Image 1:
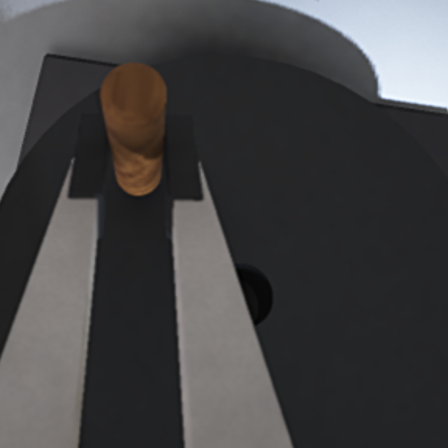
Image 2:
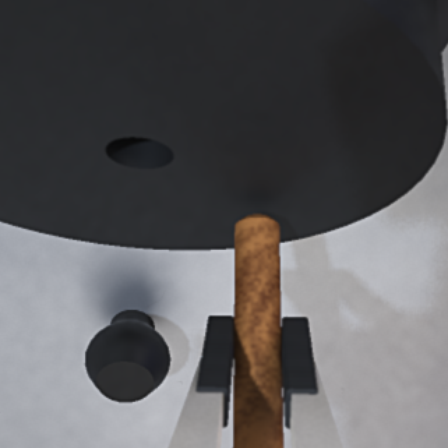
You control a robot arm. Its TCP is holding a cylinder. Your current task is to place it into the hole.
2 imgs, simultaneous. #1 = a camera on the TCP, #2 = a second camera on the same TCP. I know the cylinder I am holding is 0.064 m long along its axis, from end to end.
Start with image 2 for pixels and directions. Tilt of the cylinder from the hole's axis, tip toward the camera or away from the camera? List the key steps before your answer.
If it were straight, the cylinder would be seen about 68° from end-on
It's seen about 65° from end-on
Its back end leans 68 - 65 = 3° toward the camera, so its tip points away from the camera
Final answer: away

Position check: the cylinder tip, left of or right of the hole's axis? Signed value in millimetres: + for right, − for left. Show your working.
Tip at (257, 221), hole at (139, 153)
Gap along the axis ≈ 4.0 mm
Pushed straight in, it lands at (257, 206)
Its miss has a component of 119.1 px right
Scale that way ≈ 4.25 px/mm
Offset = 119.1 / 4.25 = 28.0 mm
Final answer: 28.0

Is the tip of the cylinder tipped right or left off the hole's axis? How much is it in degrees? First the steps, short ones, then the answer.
Tip at (257, 221)
50 mm back along its center line: (258, 423)
If it were straight, that would be at (253, 424)
The difference has a component of 3.4 px right
At about 4.39 px/mm, that's 3.4 / 4.39 = 0.8 mm
Its back end leans asin(0.8 / 50) = 1° that way, so its tip points left
Final answer: left, 1°

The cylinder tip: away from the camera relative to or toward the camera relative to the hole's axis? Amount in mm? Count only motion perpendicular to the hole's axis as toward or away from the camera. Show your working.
Tip at (257, 221), hole at (139, 153)
Gap along the axis ≈ 4.0 mm
Pushed straight in, it lands at (257, 206)
Its miss has a component of 45.8 px away from the camera
Scale that way ≈ 1.8 px/mm
Offset = 45.8 / 1.8 = 25.4 mm
Final answer: away, 25.4 mm
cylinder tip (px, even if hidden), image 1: (138, 173)
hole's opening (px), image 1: (242, 294)
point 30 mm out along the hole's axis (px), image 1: (263, 276)
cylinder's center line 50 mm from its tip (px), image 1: (134, 114)
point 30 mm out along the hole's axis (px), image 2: (128, 288)
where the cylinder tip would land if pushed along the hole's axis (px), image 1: (138, 178)

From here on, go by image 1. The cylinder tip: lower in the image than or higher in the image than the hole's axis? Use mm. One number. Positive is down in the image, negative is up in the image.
-28.5

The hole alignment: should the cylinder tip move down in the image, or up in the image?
down
